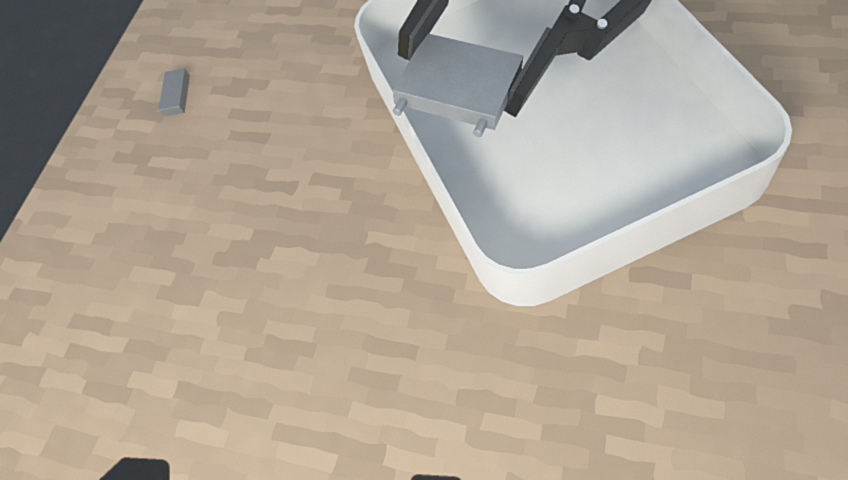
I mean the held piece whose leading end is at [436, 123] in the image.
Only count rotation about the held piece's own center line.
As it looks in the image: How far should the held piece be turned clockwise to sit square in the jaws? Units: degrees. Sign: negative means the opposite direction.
13.3
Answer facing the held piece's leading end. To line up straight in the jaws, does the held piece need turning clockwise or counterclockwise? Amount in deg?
13.3° clockwise
